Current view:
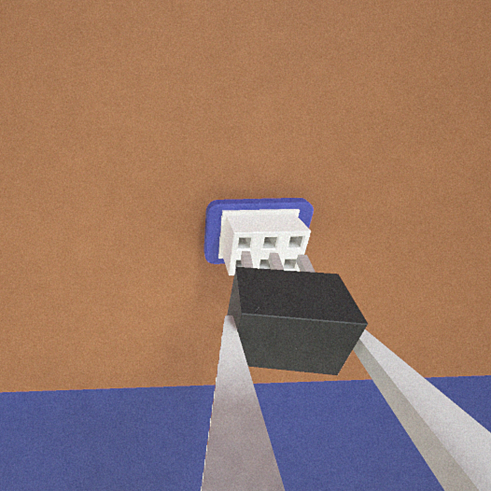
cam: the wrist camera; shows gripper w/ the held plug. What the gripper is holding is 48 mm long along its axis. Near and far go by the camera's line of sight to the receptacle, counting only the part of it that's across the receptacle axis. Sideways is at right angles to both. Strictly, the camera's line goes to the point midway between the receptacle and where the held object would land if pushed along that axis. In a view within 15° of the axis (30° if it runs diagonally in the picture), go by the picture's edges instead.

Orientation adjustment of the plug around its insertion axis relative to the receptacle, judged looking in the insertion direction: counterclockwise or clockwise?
counterclockwise

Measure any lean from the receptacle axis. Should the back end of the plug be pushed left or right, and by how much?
Right, 7°

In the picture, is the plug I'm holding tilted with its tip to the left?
No

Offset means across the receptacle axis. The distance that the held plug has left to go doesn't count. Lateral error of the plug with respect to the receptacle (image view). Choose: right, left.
Left

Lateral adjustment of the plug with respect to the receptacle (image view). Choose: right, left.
Right
